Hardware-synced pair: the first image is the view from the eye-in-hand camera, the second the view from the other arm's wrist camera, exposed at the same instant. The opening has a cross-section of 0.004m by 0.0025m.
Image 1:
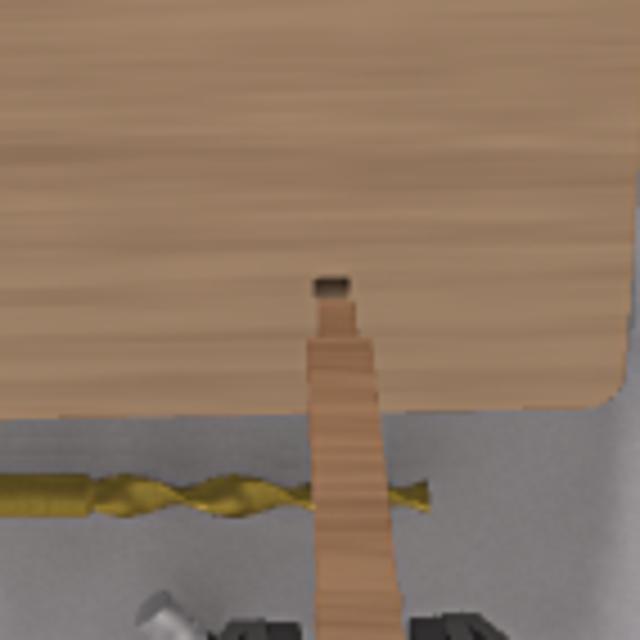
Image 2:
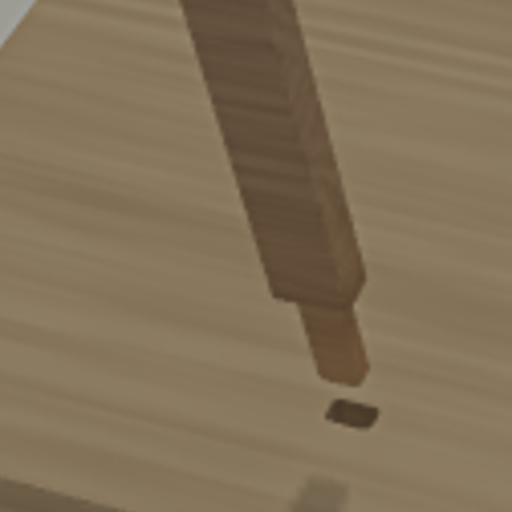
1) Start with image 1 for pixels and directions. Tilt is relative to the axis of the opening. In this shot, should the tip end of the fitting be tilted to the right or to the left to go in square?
It should be tilted to the left.

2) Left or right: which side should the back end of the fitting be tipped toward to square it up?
Right

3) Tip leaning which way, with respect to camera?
Toward the camera.

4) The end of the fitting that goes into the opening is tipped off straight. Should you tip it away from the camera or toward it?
away

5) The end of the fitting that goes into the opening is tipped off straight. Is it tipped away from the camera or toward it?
toward
